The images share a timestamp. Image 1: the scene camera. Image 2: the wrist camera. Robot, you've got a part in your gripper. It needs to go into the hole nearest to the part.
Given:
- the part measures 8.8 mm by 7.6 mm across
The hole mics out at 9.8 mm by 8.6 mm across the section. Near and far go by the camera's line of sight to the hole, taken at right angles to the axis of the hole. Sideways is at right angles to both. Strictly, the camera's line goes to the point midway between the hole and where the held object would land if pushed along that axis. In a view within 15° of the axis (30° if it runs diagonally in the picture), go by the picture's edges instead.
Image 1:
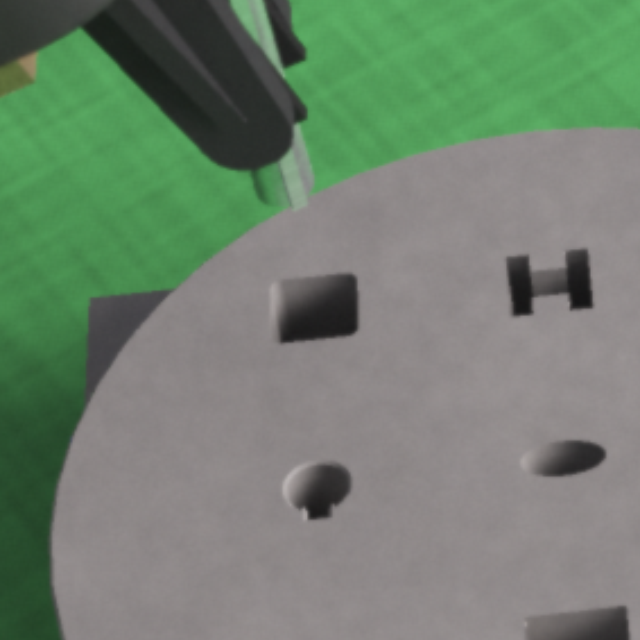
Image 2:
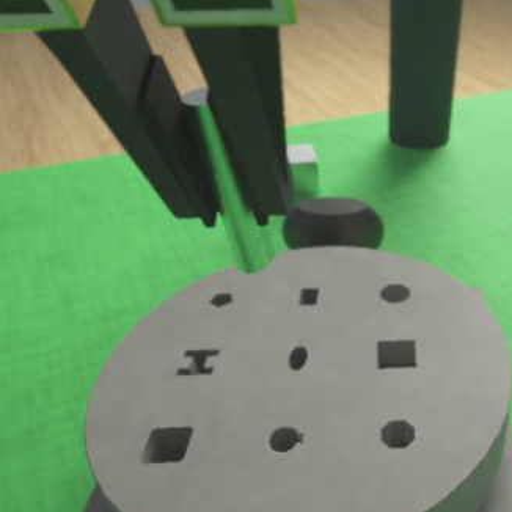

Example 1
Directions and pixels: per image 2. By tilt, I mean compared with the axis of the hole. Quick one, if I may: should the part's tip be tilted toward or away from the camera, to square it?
Toward
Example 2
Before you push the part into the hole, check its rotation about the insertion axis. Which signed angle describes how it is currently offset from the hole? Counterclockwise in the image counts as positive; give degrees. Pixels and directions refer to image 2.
+24°
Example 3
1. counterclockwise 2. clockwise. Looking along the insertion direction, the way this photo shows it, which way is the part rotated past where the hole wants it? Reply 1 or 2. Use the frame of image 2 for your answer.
1
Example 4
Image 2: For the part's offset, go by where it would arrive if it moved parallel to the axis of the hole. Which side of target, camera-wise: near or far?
Far.
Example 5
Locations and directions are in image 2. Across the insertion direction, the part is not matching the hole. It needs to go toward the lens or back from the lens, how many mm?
Toward the lens, 2.5 mm.
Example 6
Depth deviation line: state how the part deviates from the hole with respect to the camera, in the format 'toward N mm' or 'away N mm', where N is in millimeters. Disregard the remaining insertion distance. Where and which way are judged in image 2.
away 2.5 mm
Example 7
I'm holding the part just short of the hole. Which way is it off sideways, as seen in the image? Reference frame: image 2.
Right.
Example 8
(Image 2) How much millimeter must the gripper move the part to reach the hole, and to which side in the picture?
4.3 mm to the left
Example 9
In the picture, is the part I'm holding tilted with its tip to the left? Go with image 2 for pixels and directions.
No
